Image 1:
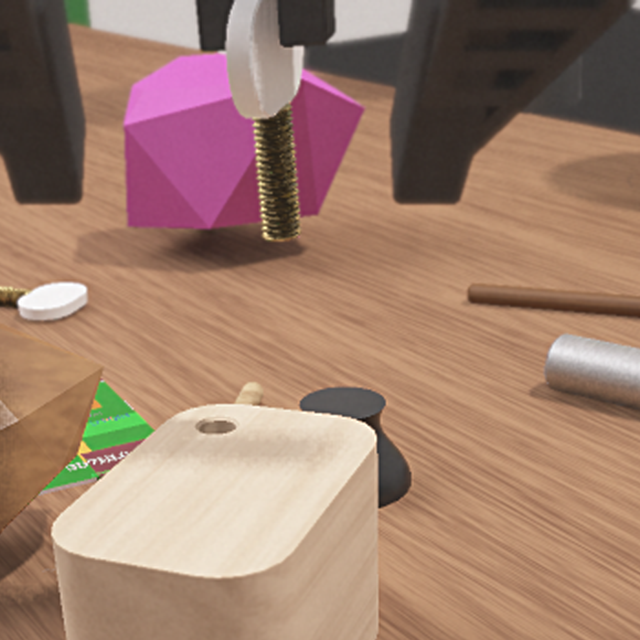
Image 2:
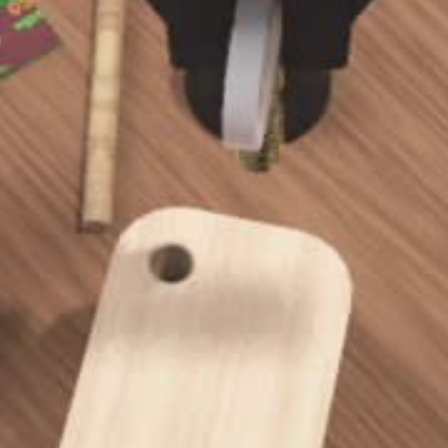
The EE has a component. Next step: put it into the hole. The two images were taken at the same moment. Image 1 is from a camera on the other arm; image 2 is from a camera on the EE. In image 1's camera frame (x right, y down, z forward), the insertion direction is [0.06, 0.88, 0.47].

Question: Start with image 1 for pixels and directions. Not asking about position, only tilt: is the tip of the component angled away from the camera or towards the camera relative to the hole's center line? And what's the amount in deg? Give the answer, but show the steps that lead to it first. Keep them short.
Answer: Tip at x=282, y=235
30 mm back along its center line: x=264, y=25
If it were straight, that would be at x=273, y=23
The difference has a component of 1.1 px towards the camera
At about 0.96 px/mm, that's 1.1 / 0.96 = 1.1 mm
Its top leans asin(1.1 / 30) = 2° that way, so its tip points away from the camera
Answer: 2° away
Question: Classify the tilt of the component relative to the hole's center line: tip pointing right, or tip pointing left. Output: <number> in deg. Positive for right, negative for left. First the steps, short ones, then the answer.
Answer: Tip at x=282, y=235
30 mm back along its center line: x=264, y=25
If it were straight, that would be at x=273, y=23
The difference has a component of 8.5 px left
At about 7.18 px/mm, that's 8.5 / 7.18 = 1.2 mm
Its top leans asin(1.2 / 30) = 2° that way, so its tip points right
Answer: 2
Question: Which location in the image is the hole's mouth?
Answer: x=217, y=425
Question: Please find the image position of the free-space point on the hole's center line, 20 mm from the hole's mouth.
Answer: x=208, y=307
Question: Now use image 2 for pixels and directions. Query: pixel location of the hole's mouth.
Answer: x=172, y=262
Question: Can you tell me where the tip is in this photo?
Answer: x=258, y=152
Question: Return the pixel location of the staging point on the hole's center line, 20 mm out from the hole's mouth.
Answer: x=166, y=202
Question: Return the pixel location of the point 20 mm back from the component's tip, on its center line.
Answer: x=257, y=72
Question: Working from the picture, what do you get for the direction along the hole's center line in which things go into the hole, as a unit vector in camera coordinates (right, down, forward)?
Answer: [-0.03, 0.31, 0.95]
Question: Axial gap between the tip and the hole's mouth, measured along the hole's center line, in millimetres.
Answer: 30.9 mm
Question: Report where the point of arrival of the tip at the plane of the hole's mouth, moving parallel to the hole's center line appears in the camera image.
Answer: x=252, y=252
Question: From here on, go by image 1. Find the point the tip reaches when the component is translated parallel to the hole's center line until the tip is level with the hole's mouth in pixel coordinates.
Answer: x=290, y=423
